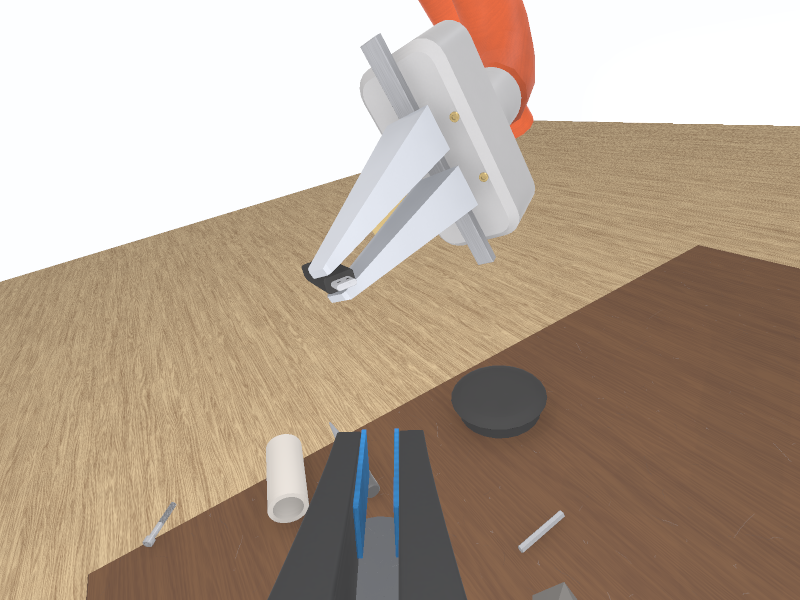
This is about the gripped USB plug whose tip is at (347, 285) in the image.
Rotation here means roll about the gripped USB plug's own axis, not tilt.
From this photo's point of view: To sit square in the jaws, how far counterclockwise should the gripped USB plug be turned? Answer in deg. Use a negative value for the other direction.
18
